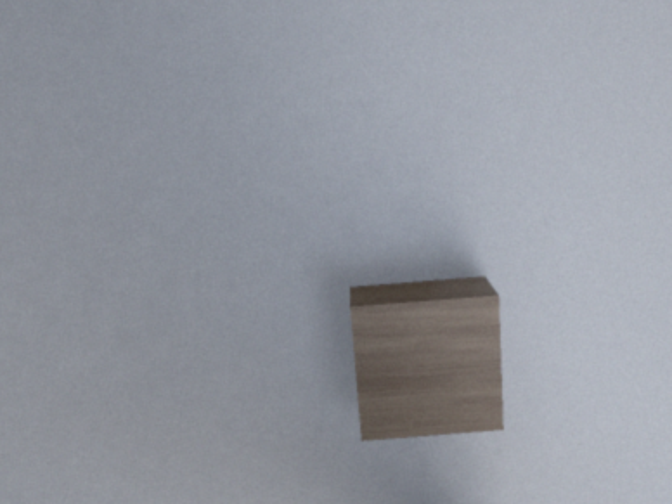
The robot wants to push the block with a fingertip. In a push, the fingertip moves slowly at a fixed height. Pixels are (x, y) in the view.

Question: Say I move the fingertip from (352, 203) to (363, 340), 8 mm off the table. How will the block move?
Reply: It slides, and turns counterclockwise by about 30° (seen from above).

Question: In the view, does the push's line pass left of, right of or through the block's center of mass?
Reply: Left of it

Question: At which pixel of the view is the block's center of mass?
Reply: (424, 356)

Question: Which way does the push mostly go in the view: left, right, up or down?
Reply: down
